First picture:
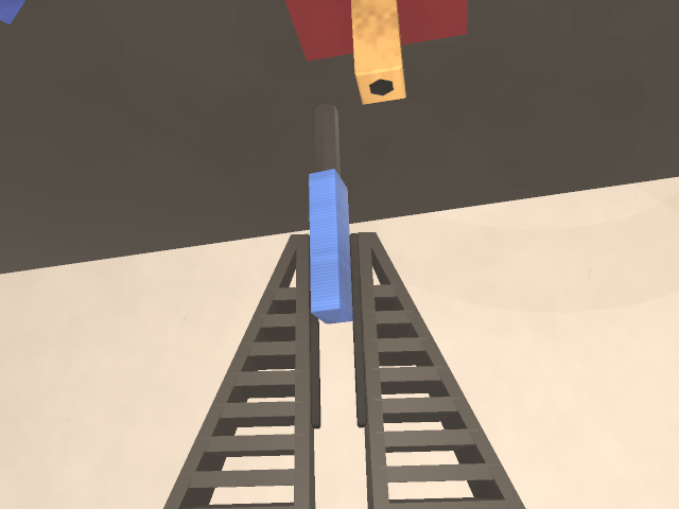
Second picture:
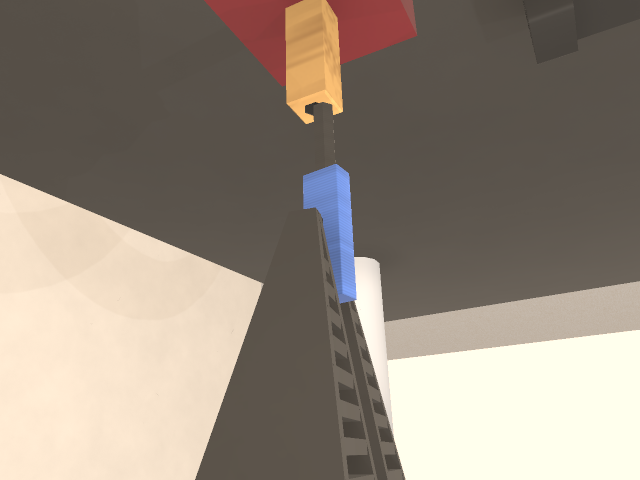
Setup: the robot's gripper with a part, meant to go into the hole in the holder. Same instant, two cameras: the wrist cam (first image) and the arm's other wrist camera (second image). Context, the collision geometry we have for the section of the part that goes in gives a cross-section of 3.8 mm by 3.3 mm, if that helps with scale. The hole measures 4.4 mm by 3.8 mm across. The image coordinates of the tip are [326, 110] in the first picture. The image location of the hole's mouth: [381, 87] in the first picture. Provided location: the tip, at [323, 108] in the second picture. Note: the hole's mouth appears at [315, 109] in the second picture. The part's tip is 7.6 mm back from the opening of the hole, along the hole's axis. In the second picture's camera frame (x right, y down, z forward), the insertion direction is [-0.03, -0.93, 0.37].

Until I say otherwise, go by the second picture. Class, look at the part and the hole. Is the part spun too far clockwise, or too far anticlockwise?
anticlockwise
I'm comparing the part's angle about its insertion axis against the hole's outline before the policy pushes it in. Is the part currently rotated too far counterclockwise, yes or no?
Yes.
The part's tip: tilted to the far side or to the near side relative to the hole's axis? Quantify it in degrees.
0 degrees
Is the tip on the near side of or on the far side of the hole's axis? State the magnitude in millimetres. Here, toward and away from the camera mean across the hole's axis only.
Near side, 10 mm
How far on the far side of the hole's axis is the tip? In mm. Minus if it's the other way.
-10
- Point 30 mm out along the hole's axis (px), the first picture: [393, 243]
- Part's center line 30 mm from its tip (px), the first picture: [331, 282]
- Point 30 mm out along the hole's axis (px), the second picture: [319, 248]
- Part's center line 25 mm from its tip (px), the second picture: [328, 239]
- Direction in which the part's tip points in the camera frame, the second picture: [-0.03, -0.93, 0.37]
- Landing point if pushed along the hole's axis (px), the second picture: [321, 73]
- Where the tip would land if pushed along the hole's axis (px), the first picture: [325, 73]
